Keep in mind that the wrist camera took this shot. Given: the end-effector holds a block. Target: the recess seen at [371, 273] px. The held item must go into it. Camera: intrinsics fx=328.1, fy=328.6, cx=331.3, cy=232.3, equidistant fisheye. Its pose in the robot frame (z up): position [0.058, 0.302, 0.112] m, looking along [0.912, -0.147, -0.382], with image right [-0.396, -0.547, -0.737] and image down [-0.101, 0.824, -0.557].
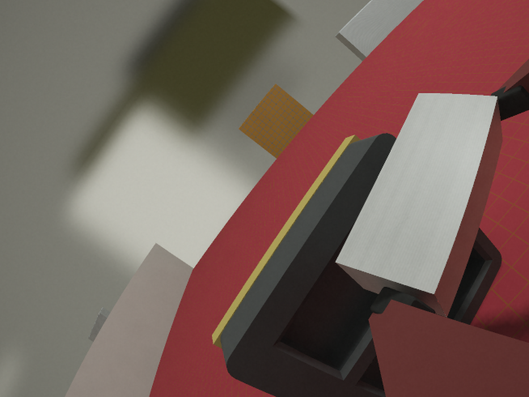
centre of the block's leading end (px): (394, 184)
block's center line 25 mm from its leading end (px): (479, 198)
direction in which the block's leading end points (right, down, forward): [-0.78, -0.21, 0.59]
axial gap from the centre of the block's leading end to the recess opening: 9 mm
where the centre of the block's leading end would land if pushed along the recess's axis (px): (378, 184)
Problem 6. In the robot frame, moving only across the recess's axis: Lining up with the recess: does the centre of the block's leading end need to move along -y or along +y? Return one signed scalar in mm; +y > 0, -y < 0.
24
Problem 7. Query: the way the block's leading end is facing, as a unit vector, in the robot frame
[0.87, 0.16, 0.46]
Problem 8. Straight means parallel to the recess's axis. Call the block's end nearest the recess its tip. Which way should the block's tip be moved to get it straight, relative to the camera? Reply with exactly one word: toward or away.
away
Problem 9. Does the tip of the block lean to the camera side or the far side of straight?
It leans to the camera side, by 29°.
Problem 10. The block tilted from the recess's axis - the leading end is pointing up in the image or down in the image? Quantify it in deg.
up, 3°
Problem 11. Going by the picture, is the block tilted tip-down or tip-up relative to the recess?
tip-up
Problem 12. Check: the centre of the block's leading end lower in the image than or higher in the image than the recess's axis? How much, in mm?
higher, 28 mm
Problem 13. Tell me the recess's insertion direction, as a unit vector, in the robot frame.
[1.00, 0.00, 0.00]
